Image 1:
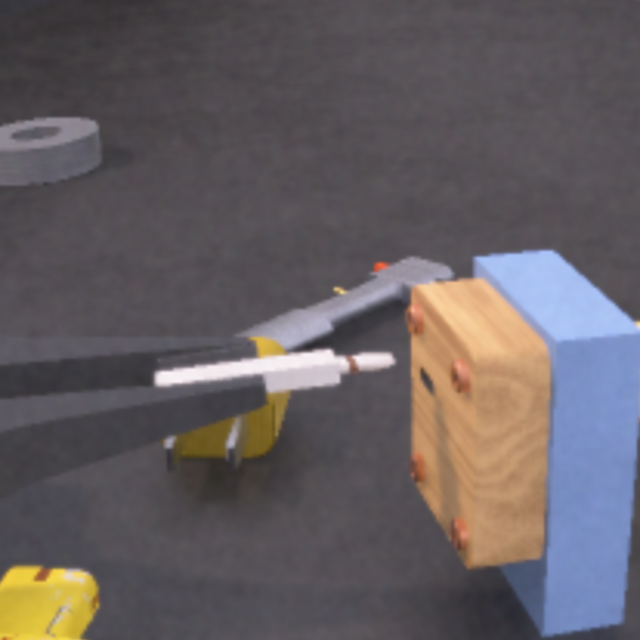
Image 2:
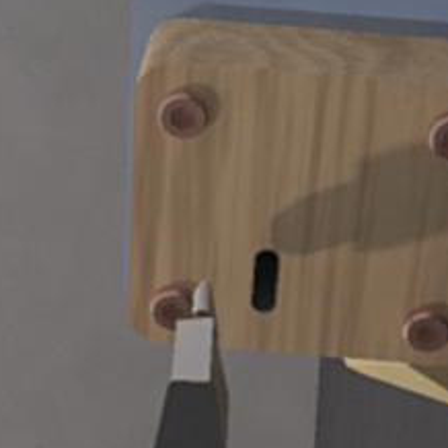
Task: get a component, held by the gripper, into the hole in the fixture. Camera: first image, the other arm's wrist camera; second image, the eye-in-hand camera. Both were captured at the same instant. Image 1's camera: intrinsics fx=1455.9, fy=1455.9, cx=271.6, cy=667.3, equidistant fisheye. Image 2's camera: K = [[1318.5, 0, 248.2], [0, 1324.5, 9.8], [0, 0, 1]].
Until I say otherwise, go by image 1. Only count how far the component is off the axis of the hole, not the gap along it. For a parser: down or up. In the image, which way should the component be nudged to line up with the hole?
down

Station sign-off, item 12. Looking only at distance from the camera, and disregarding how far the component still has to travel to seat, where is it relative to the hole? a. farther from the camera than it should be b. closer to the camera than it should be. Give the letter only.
b

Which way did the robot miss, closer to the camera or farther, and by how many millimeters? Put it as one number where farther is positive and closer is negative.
-5 mm

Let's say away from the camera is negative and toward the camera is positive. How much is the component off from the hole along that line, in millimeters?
+5 mm

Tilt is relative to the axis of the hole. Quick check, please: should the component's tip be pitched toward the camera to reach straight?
No

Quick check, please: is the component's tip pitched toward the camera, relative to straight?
Yes

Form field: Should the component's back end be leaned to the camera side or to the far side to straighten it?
The back end should be leaned 6° to the camera side.
